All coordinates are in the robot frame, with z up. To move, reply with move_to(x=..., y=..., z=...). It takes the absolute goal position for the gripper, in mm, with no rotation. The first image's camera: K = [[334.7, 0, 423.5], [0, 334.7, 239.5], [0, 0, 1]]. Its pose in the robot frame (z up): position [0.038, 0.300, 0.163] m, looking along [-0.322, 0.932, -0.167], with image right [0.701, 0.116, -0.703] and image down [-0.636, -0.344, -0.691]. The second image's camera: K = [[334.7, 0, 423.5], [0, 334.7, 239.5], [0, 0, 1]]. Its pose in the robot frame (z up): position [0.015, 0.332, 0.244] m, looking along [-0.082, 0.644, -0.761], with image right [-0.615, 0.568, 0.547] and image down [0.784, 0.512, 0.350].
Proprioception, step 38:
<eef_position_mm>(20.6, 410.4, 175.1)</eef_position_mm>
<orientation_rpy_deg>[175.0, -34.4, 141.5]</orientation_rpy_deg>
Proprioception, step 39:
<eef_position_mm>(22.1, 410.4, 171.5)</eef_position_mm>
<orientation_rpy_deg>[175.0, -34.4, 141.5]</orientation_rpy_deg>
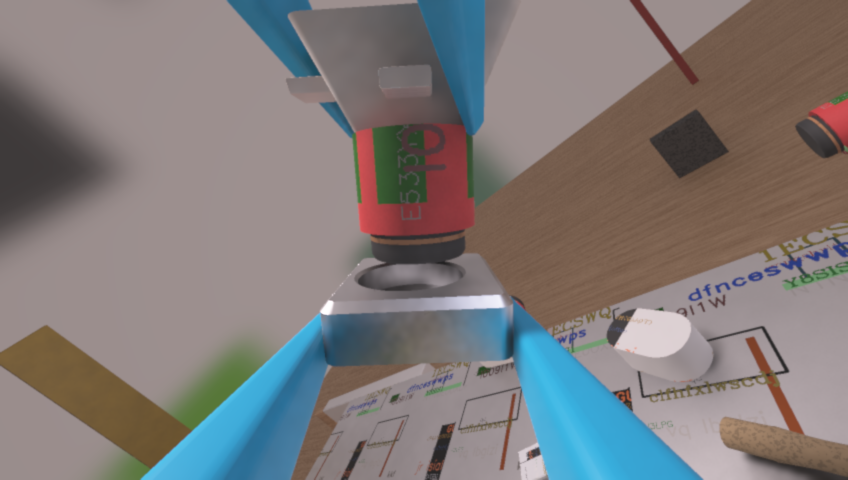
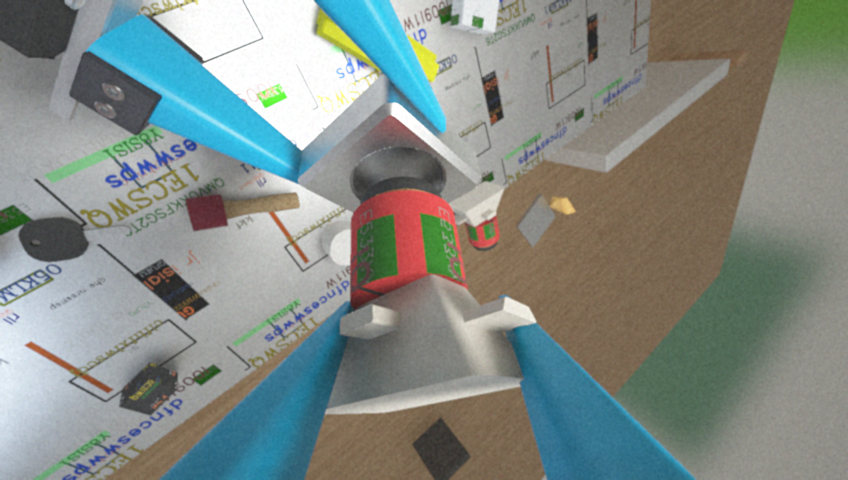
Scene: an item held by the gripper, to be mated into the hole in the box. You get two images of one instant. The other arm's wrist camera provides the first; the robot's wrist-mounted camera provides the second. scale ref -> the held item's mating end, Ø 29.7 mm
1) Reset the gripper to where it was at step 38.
move_to(x=20.6, y=410.4, z=175.1)
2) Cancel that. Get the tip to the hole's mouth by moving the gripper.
move_to(x=17.3, y=405.5, z=169.7)
